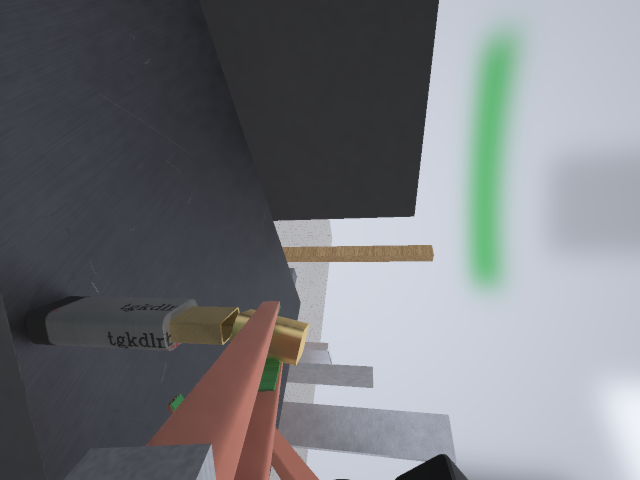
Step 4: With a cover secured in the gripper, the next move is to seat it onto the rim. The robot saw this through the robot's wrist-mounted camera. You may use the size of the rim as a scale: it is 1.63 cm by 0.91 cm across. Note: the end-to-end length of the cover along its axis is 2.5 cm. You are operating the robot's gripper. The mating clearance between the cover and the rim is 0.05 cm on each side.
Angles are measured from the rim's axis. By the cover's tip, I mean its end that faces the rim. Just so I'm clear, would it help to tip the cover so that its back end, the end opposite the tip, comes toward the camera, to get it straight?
Yes
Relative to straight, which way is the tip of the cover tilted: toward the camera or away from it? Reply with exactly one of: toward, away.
toward
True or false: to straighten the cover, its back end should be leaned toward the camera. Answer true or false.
true
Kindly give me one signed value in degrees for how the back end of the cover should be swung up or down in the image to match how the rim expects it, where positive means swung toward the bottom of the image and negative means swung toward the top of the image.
-12°
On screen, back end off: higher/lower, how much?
Lower, 12°
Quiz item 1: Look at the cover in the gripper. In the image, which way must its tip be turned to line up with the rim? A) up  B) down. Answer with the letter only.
B
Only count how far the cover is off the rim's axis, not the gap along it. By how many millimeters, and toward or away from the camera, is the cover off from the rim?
3.0 mm toward the camera.
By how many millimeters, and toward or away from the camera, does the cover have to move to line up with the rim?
3.0 mm away from the camera.
